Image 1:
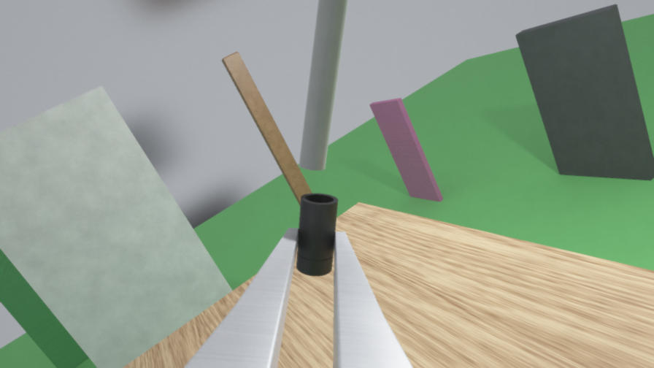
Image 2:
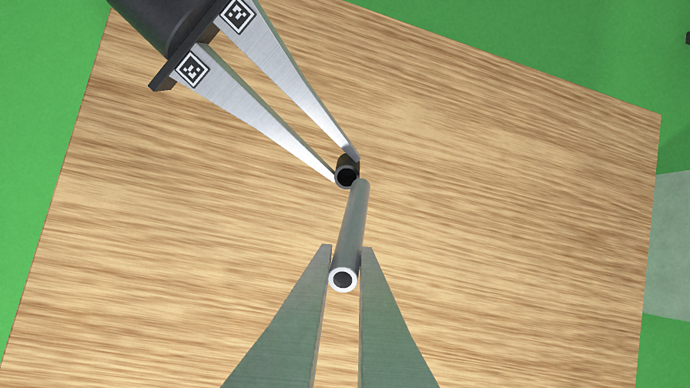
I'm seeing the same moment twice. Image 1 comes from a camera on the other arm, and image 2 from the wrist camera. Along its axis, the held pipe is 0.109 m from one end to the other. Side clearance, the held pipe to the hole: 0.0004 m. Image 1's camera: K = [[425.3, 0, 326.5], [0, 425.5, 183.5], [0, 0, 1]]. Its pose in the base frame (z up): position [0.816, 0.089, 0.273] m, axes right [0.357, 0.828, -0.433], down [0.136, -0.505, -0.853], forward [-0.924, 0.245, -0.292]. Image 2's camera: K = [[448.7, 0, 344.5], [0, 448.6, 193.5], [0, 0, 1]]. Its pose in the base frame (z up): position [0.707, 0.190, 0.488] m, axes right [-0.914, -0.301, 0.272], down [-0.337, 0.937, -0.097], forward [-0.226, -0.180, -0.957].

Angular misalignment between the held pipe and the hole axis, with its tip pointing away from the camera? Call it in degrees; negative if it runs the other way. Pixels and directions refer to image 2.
-1
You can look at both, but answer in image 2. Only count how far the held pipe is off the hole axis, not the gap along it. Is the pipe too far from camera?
Yes
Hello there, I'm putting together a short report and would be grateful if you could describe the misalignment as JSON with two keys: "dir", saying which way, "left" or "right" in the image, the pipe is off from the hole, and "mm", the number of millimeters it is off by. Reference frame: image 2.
{"dir": "right", "mm": 9}
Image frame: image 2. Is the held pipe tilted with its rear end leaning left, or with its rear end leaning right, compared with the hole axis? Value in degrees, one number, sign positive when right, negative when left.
-3
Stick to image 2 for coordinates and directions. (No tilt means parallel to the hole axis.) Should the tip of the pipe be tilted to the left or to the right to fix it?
The tip should be tilted to the left.
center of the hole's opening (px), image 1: [319, 198]
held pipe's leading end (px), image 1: [311, 166]
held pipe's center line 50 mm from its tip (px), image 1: [326, 50]
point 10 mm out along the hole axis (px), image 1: [321, 176]
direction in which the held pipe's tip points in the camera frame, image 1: [-0.13, 0.95, 0.29]
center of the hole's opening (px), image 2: [346, 177]
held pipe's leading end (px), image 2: [360, 187]
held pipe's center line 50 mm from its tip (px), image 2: [354, 219]
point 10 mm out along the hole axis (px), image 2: [346, 182]
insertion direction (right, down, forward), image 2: [0.04, -0.33, 0.94]
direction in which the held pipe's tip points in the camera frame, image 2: [0.10, -0.34, 0.93]
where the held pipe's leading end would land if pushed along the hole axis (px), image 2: [360, 181]
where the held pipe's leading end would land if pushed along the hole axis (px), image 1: [310, 192]
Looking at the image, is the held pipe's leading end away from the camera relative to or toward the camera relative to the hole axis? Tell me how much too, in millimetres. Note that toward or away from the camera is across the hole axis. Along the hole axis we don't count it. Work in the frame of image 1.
away, 8 mm
